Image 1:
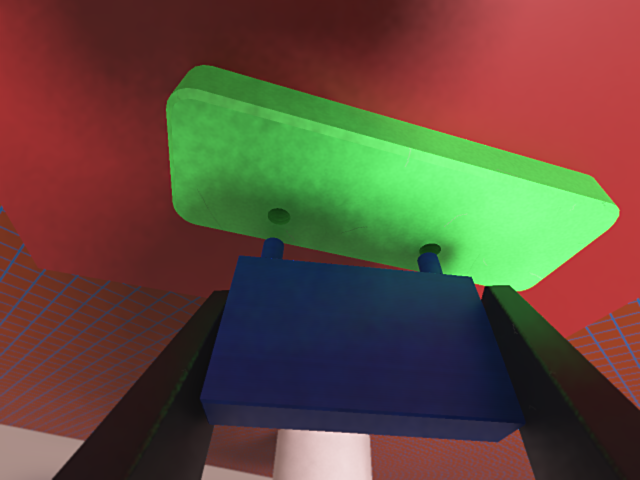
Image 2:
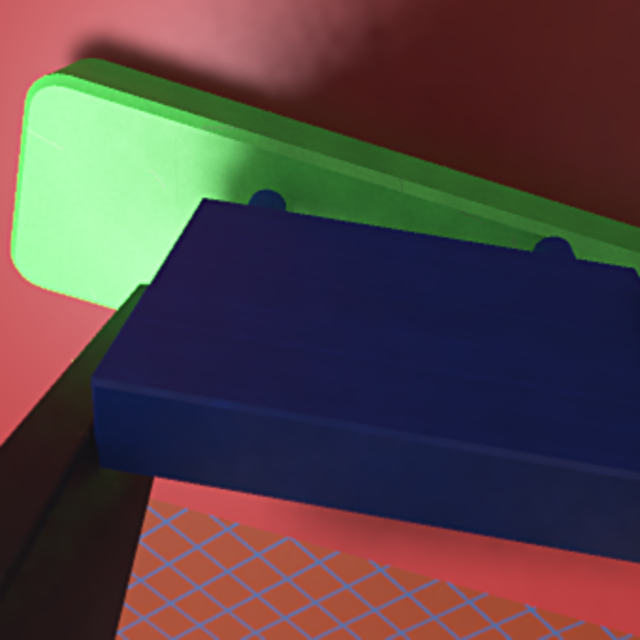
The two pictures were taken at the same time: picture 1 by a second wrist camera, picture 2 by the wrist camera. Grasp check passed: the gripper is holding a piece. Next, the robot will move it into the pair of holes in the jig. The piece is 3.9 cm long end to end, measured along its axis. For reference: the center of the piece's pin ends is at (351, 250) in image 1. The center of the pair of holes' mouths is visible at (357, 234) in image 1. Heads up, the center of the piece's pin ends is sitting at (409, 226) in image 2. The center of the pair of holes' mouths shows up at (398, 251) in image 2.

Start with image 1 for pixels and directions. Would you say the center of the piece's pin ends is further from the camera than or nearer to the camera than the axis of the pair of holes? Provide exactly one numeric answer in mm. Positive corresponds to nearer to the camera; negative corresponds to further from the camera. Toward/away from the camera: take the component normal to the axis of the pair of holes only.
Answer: -4.4
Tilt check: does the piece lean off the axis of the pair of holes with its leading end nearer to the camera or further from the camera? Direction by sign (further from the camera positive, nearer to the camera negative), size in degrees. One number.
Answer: 4
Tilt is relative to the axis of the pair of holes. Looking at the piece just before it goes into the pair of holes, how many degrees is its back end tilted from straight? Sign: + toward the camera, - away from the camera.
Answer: +4°
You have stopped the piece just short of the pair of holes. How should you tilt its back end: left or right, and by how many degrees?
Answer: Left, 2°
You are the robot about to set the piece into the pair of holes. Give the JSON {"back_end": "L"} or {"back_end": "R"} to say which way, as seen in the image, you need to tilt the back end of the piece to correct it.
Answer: {"back_end": "L"}
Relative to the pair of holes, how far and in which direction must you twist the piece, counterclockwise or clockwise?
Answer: Twist it 9° clockwise.
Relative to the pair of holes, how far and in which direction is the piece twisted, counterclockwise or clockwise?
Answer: It's twisted 9° counterclockwise.
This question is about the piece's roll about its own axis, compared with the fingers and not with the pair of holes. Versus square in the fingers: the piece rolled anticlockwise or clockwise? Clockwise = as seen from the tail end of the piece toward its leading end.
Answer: Clockwise
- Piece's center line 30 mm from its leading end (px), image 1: (359, 368)
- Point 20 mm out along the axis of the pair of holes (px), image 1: (360, 307)
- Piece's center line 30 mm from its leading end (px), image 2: (407, 394)
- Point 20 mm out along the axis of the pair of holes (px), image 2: (399, 340)
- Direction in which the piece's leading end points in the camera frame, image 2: [0.10, -0.46, 0.88]
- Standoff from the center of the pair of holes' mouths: 1.3 mm
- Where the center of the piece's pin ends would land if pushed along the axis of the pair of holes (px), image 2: (408, 222)
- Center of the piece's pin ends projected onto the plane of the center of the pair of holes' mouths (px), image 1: (351, 246)
